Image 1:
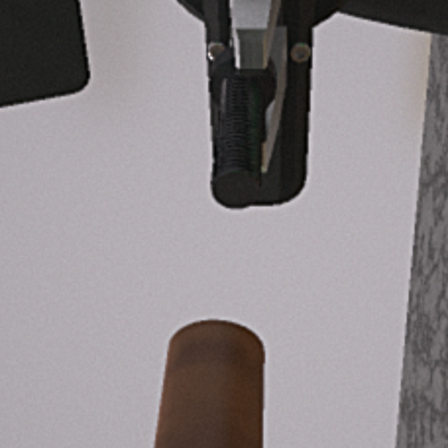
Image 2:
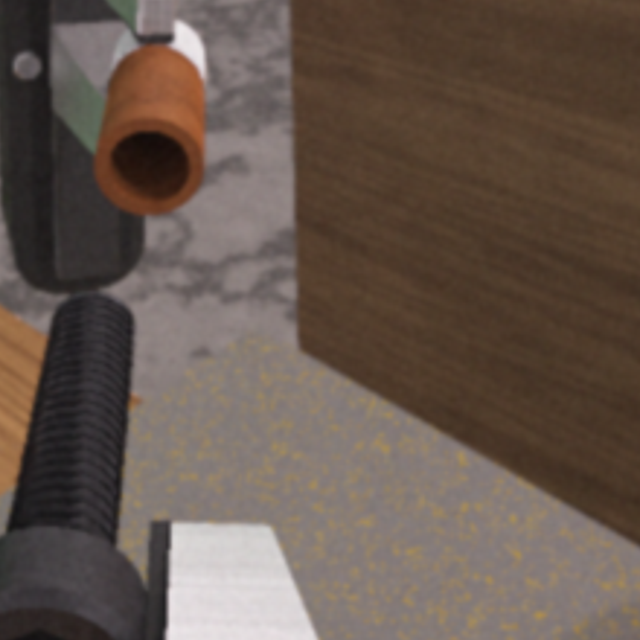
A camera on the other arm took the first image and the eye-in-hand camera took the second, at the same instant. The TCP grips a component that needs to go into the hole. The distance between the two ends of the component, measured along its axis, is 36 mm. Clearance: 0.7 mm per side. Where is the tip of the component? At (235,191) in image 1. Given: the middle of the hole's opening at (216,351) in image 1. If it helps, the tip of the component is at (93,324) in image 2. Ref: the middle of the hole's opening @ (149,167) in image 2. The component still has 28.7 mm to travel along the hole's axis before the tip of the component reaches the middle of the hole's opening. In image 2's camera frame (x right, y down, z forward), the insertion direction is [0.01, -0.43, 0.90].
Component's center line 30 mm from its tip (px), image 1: (242,89)
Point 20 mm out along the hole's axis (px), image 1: (225,247)
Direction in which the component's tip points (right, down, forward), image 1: [0.00, 0.68, -0.73]
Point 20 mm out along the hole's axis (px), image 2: (140,262)
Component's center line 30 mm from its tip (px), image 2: (53,591)
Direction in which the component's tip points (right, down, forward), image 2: [0.01, -0.43, 0.90]
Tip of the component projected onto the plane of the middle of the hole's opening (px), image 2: (116,176)
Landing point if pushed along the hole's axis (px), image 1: (225,333)
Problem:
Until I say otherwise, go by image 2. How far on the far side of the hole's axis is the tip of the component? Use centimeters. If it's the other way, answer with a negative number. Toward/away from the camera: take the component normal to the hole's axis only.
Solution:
0.2
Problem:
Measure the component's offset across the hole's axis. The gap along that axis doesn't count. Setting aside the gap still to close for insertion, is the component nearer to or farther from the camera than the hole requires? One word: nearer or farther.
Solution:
farther
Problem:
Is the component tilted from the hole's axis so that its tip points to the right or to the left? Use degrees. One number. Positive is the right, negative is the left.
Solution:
0.0
